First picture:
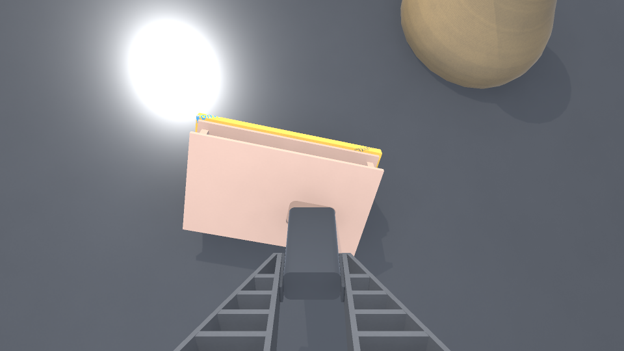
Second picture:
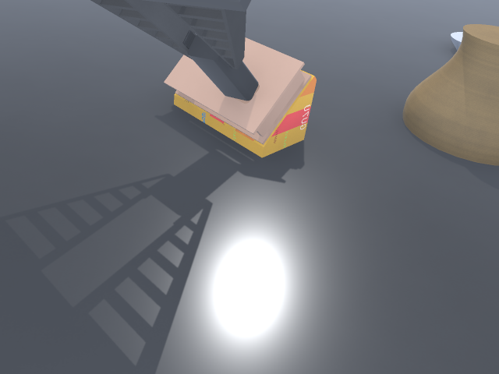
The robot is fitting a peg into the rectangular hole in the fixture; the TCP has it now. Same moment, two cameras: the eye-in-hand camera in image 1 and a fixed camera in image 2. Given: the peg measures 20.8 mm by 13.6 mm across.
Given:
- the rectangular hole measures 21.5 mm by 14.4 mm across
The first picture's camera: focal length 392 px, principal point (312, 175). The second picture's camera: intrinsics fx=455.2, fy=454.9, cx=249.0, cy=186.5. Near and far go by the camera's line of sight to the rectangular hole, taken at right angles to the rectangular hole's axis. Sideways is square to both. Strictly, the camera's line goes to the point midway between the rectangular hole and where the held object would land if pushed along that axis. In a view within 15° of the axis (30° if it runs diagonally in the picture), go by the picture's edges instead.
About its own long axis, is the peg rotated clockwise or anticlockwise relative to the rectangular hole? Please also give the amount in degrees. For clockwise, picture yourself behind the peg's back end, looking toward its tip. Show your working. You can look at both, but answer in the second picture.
Across its tip, its midline runs from (236, 98) to (245, 78)
Matched to the rectangular hole, that would run from (234, 97) to (247, 79)
So it's rolled about 12° anticlockwise
Answer: Anticlockwise, 12°
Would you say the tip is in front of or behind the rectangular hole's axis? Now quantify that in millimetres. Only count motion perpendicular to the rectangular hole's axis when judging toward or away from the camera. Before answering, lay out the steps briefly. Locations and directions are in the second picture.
The second picture: tip at (240, 88), rectangular hole at (241, 88)
The first picture: tip at (312, 219), rectangular hole at (310, 216)
Let g be the gap along the axis, d the offset away from the second picture's camera, and s the offset to the right in the second picture
s ≈ -0.2 mm
In the second picture it looks 0.3 mm out along the axis: 0.66 g + 0.75 d = 0.3
In the first picture it looks 1.4 mm out along the axis: 0.58 g - 0.41 d - 0.71 s = 1.4
Solving: g = 1.5 mm, d = -0.9 mm
Answer: In front, 0.9 mm
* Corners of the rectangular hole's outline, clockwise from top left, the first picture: (290, 199), (337, 208), (329, 232), (284, 224)
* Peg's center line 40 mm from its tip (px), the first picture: (312, 283)
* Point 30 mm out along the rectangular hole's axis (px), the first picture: (310, 260)
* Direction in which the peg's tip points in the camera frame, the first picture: [0.00, -0.49, 0.87]
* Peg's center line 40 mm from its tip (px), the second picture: (208, 48)
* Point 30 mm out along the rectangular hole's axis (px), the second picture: (218, 59)
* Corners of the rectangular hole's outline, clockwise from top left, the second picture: (236, 72), (261, 85), (247, 105), (222, 91)
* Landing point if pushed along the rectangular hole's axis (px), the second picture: (242, 89)
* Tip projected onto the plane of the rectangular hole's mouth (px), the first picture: (312, 217)
